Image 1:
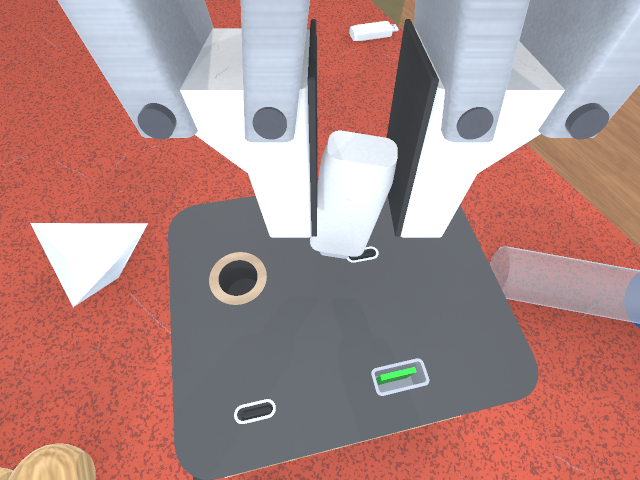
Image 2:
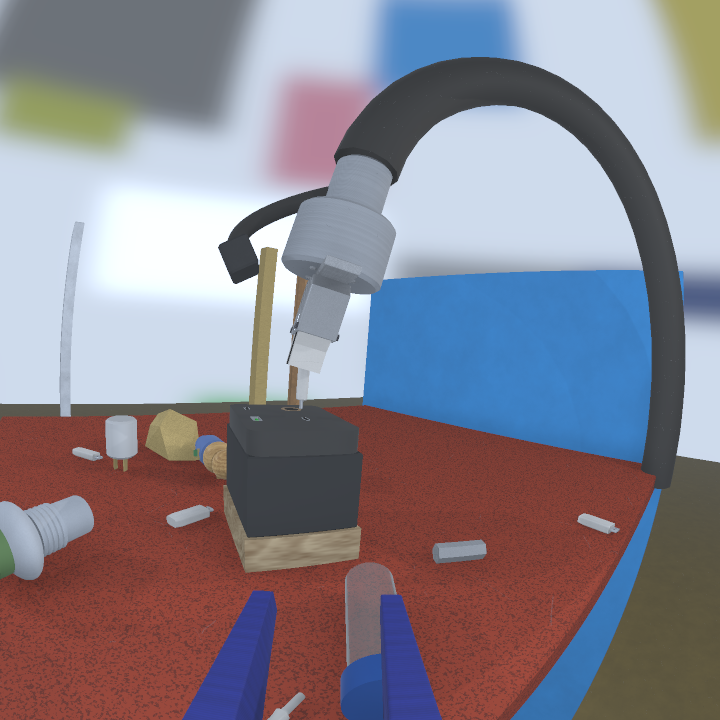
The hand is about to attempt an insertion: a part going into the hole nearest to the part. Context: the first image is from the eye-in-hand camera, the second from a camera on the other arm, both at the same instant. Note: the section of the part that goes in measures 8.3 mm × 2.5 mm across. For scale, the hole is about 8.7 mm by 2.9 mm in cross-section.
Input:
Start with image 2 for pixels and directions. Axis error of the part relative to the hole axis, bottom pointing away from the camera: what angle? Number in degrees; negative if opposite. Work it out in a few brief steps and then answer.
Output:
If it were straight, the part would be seen about 80° from end-on
It's seen about 78° from end-on
Its tail end leans 80 - 78 = 2° towards the camera, so its bottom points away from the camera
Answer: 2
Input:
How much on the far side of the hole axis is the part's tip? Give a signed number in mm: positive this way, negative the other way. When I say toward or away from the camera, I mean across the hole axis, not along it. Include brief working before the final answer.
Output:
Image 2: bottom at (301, 407), hole at (305, 418)
Image 1: bottom at (334, 253), hole at (362, 254)
Let g be the gap along the axis, d the offset away from image 2's camera, and s the offset to the right in image 2
s ≈ -3.9 mm
In image 2 it looks 7.8 mm out along the axis: 0.98 g + 0.19 d = 7.8
In image 1 it looks -7.6 mm across the axis (right is positive): -0.97 d - 0.23 s = -7.6
Solving: g = 6.3 mm, d = 8.8 mm
Answer: 8.8
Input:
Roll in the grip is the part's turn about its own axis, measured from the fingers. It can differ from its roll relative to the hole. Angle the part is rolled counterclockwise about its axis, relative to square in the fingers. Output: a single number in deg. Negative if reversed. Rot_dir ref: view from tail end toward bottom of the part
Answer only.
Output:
-7
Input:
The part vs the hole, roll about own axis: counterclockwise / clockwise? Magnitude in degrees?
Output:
20° clockwise
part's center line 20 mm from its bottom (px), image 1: (344, 214)
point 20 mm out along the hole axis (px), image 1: (373, 219)
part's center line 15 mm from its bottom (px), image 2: (302, 387)
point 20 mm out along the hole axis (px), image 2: (307, 391)
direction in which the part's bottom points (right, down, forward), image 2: [-0.10, 0.99, 0.09]
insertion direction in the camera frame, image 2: [-0.08, 1.00, 0.04]
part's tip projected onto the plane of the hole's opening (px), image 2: (300, 416)
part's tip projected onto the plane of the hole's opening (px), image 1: (332, 262)
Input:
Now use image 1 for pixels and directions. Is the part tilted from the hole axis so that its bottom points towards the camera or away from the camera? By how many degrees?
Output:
1° towards
